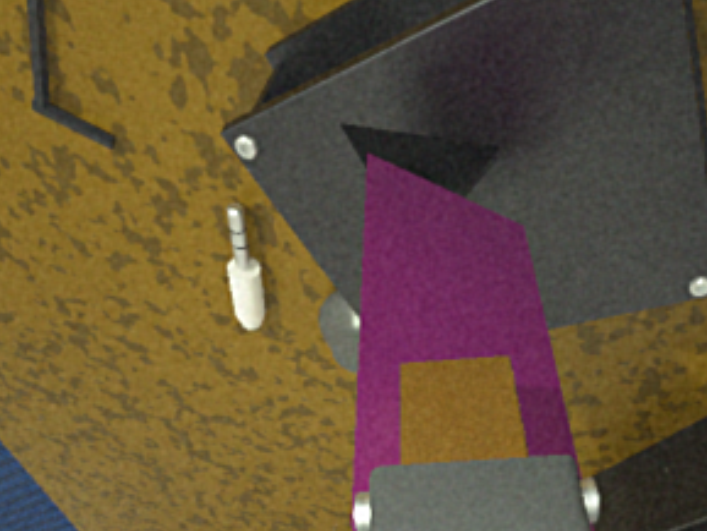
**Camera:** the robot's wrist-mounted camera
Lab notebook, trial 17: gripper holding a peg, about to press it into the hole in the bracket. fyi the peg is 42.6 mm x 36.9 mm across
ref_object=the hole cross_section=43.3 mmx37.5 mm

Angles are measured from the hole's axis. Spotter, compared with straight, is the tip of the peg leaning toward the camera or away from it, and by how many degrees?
Away from the camera, 10°
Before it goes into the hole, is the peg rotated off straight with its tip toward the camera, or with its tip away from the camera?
It's rotated with its tip away from the camera.
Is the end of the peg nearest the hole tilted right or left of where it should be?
left
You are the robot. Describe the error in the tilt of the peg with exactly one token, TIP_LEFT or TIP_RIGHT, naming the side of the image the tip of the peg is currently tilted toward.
TIP_LEFT
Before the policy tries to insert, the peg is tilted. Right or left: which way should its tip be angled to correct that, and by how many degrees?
Right, 10 degrees
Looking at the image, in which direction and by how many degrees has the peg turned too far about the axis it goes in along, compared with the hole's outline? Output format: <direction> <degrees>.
clockwise 23
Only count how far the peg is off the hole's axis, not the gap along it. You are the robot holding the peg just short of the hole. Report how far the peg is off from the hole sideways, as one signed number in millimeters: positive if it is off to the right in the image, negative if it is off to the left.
+5.2 mm
